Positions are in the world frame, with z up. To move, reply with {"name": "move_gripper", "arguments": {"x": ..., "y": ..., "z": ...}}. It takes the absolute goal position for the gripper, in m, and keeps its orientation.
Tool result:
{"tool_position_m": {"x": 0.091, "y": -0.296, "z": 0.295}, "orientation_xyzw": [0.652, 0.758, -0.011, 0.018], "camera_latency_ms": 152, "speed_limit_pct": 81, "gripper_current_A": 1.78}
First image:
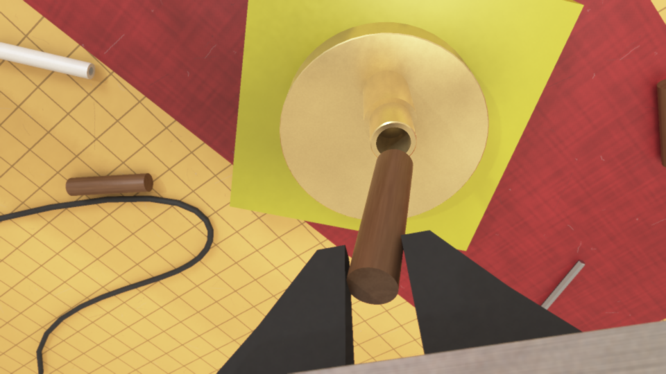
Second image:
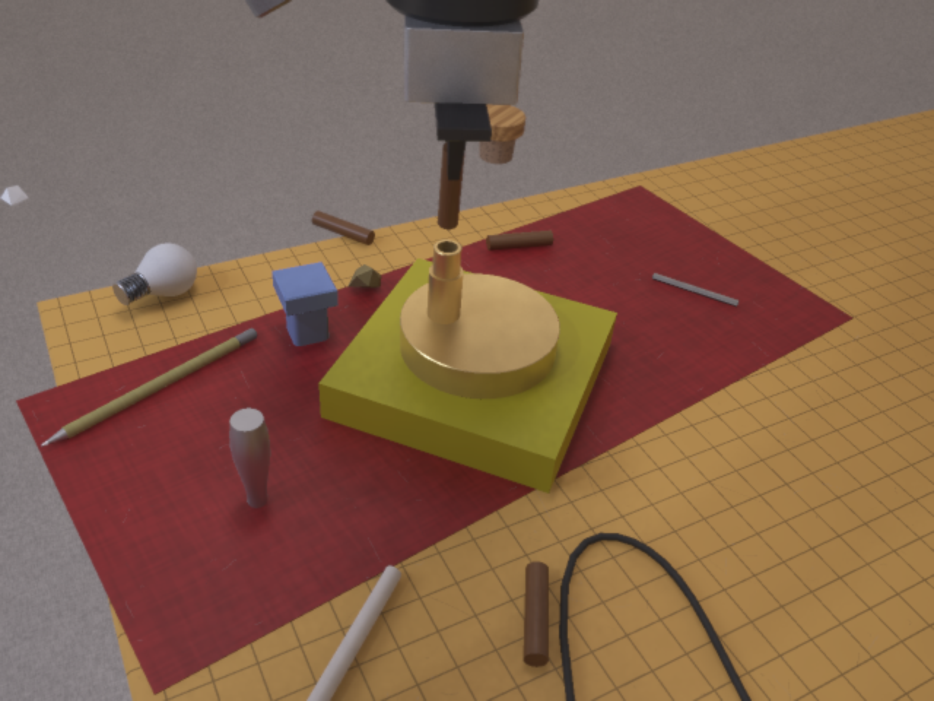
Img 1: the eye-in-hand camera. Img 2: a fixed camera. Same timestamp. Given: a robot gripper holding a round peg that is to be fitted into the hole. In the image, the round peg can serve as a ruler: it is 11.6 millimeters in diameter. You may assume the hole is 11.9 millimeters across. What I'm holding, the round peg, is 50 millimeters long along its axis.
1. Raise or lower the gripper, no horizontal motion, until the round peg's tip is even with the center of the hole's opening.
{"name": "move_gripper", "arguments": {"x": 0.091, "y": -0.296, "z": 0.279}}

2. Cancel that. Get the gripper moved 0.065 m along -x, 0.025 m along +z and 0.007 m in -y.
{"name": "move_gripper", "arguments": {"x": 0.026, "y": -0.303, "z": 0.320}}
